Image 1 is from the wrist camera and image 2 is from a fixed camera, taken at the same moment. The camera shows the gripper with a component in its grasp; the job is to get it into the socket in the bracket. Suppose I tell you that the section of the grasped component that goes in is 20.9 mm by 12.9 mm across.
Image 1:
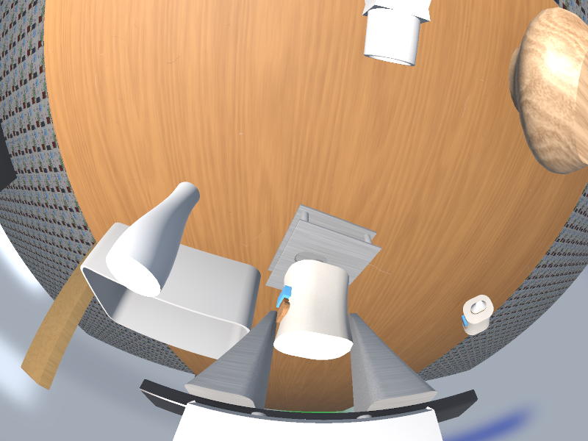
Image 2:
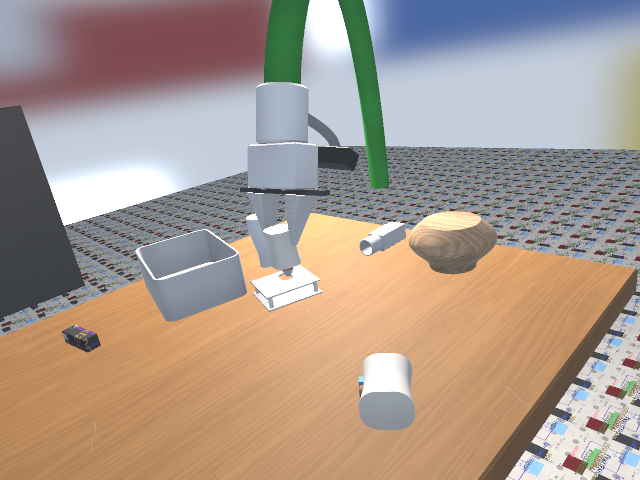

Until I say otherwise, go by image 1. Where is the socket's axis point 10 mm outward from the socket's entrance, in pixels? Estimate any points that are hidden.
[311, 272]
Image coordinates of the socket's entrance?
[311, 261]
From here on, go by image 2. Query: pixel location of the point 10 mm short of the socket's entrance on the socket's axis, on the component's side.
[284, 269]
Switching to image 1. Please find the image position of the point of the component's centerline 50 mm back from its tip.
[314, 329]
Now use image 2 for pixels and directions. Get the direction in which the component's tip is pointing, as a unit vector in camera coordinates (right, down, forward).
[0.17, 0.94, 0.30]
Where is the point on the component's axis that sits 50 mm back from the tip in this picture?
[280, 237]
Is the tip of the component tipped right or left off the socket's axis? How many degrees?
Right, 1.2°
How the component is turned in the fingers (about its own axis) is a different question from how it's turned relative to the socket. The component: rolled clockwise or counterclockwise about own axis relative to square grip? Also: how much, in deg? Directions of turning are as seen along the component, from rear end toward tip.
Clockwise, 20.0°
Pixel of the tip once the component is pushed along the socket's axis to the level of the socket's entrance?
[288, 276]
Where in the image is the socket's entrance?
[285, 276]
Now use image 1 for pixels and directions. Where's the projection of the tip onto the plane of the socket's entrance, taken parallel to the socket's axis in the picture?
[317, 260]
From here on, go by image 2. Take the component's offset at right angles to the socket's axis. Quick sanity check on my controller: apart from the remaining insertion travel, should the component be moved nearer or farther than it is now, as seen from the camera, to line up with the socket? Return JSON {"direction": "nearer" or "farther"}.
{"direction": "farther"}
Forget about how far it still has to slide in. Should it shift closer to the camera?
No
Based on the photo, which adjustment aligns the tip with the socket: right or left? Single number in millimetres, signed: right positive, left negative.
-3.4
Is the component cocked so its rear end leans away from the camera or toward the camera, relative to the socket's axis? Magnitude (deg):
Away, 2.7°
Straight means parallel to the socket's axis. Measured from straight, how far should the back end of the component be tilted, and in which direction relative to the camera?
2.7°, toward the camera
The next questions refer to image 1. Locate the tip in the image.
[317, 262]
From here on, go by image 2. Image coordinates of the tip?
[288, 275]
